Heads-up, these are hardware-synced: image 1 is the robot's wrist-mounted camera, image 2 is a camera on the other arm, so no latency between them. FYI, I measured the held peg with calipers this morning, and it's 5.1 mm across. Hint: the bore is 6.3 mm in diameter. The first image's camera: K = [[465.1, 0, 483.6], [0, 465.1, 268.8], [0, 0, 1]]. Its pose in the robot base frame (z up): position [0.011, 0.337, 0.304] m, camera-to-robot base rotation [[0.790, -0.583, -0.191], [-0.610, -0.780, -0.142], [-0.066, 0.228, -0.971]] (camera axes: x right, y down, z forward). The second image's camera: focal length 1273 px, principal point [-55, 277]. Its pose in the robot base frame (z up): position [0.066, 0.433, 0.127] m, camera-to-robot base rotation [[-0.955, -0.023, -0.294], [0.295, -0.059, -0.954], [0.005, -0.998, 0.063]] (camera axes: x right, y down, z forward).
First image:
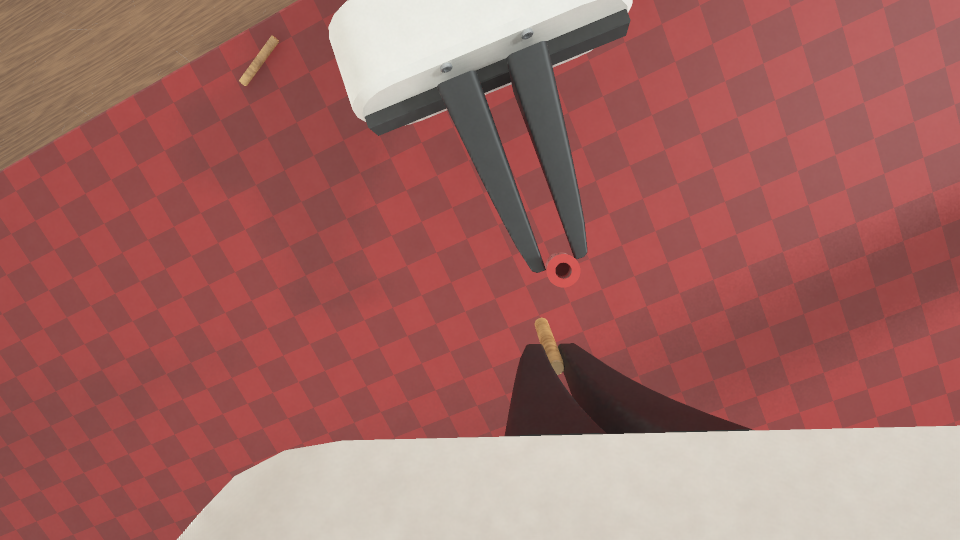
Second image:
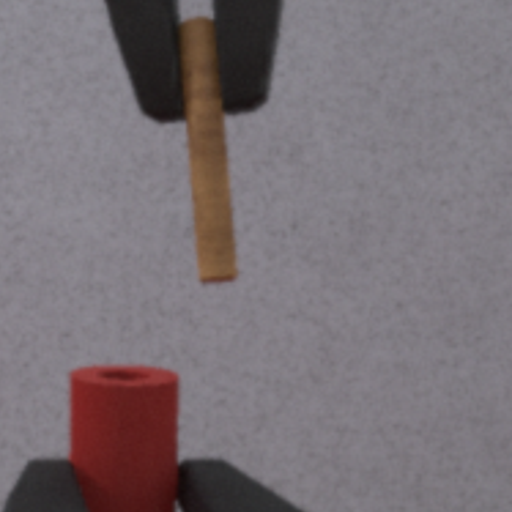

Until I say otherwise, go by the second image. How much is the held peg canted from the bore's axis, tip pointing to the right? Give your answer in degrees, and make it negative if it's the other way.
5
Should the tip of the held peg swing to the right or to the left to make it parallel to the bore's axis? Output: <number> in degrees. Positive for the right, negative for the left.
-5
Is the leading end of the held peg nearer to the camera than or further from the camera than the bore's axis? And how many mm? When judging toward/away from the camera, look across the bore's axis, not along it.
further, 17.7 mm
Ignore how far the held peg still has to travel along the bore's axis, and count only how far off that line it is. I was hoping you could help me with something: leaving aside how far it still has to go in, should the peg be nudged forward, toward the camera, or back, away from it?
forward
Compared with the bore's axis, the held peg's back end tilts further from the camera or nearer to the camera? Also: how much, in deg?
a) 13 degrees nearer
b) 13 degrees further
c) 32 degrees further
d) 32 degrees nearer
b
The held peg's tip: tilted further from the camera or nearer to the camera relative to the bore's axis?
nearer
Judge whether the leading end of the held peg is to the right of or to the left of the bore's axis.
right
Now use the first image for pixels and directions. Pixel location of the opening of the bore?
[563, 270]
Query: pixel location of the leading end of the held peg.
[541, 323]
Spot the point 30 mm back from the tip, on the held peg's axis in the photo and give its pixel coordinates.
[553, 359]
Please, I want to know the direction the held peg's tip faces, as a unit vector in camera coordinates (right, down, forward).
[-0.01, -0.27, 0.96]
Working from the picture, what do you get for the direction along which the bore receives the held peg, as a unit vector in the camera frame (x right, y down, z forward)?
[0.12, -0.06, 0.99]
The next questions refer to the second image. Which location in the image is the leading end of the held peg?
[218, 281]
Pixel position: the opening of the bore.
[124, 374]
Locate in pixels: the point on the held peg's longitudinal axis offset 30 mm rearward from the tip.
[200, 61]
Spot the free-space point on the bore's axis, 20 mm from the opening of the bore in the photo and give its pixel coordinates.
[126, 209]
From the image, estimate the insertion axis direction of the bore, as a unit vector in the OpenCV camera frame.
[0.00, 0.99, 0.11]
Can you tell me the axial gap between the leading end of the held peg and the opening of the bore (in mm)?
9.5 mm
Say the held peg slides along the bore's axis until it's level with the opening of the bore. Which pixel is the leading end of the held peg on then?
[217, 352]
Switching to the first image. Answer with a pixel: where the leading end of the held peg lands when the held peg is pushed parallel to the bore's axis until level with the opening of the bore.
[541, 319]
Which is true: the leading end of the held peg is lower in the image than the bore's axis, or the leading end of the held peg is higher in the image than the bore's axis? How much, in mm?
lower, 19.4 mm
